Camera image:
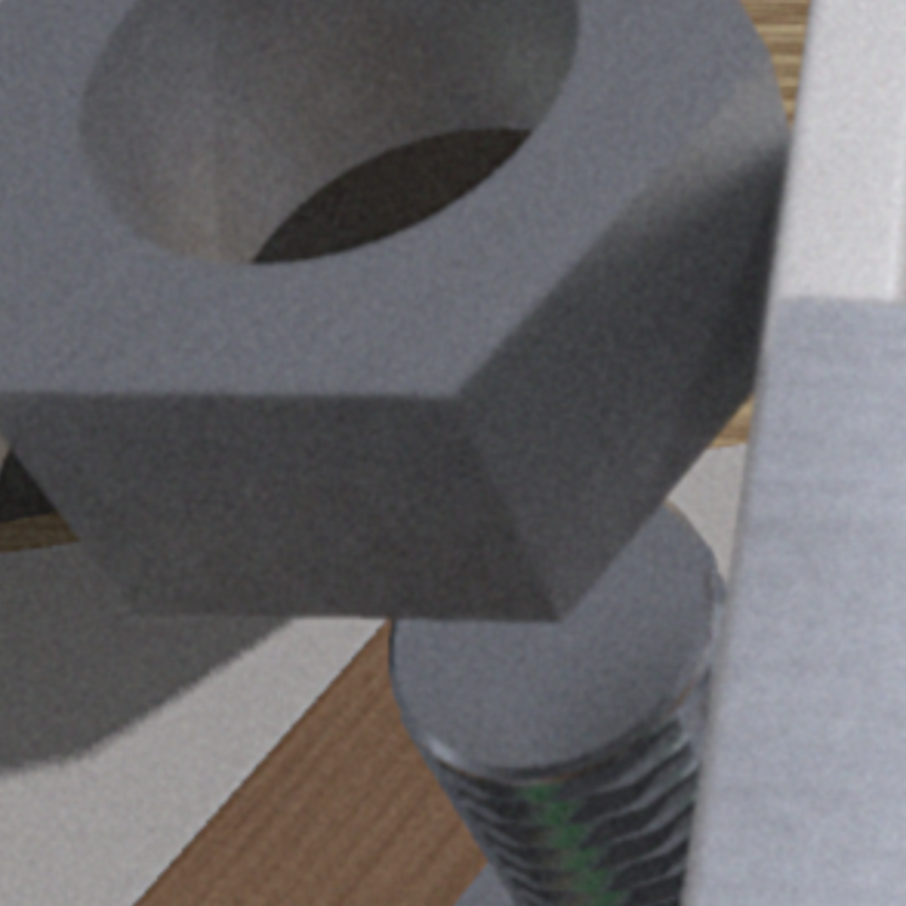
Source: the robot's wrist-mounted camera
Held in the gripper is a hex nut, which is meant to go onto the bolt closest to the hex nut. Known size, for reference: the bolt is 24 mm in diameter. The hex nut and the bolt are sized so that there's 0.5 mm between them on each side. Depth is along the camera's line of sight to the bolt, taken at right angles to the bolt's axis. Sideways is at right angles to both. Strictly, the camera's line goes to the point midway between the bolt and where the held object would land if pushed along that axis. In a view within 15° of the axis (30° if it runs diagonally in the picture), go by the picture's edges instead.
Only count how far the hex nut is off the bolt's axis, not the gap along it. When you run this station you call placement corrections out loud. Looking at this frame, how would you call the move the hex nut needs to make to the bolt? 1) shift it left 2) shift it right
1

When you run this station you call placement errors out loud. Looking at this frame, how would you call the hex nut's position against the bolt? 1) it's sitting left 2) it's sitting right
2

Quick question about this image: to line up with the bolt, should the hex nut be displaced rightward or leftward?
It should be displaced leftward.

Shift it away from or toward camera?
Away

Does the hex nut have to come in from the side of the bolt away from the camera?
No

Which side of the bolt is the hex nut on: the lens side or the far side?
the lens side
